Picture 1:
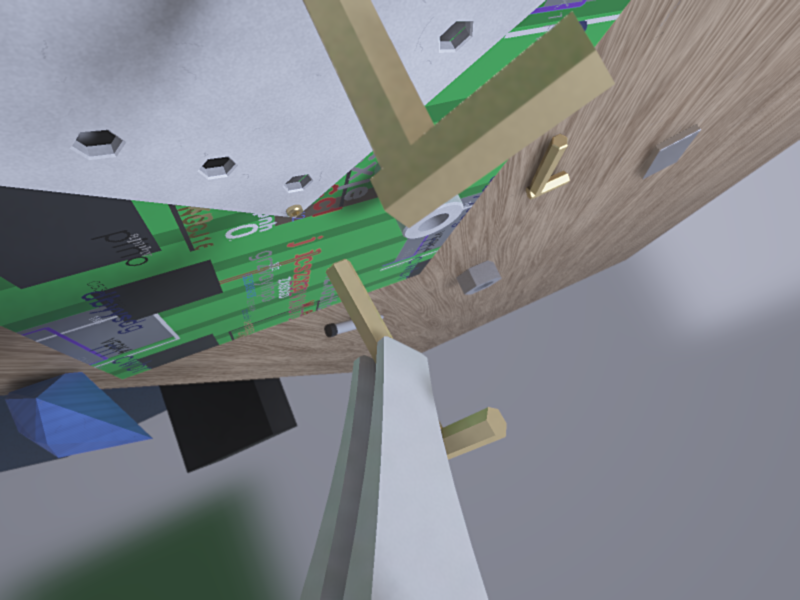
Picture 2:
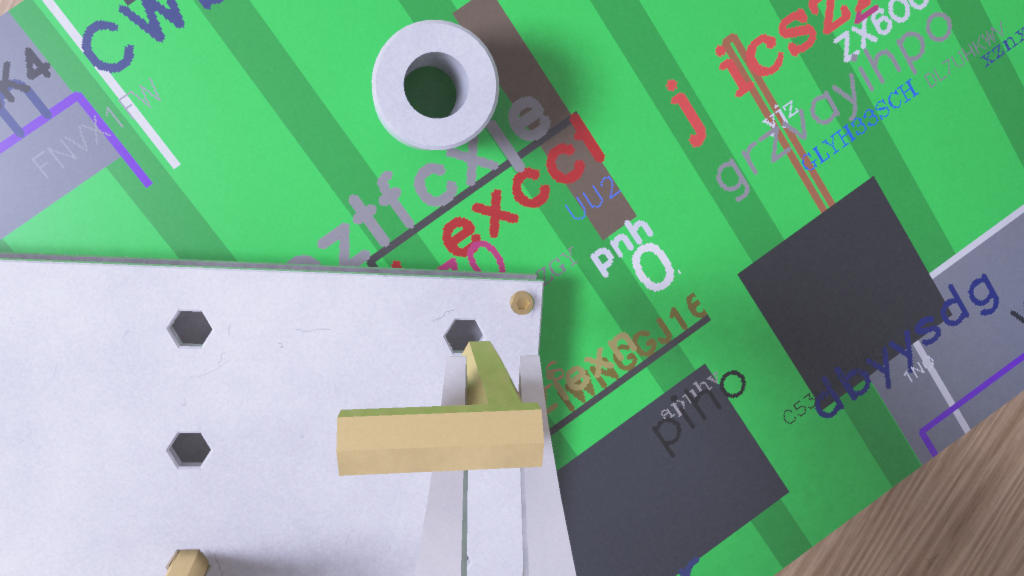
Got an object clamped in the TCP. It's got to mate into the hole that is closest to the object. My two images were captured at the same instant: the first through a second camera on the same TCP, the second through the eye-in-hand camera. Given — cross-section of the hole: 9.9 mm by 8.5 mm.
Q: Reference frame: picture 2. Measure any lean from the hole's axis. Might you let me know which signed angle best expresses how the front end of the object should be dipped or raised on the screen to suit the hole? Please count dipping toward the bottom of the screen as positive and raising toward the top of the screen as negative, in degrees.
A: -5°
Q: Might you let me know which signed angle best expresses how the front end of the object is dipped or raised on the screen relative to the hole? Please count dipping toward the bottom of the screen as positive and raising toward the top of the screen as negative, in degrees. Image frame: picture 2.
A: +5°
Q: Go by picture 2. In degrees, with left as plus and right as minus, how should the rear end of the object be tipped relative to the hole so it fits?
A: -3°
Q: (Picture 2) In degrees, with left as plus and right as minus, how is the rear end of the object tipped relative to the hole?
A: +3°
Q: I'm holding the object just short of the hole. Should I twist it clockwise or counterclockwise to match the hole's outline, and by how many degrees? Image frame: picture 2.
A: Clockwise, 4 degrees.
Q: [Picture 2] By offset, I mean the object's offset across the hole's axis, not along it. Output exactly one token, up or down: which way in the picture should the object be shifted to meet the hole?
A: down
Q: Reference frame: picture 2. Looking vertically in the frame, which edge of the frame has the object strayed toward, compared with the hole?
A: The top edge
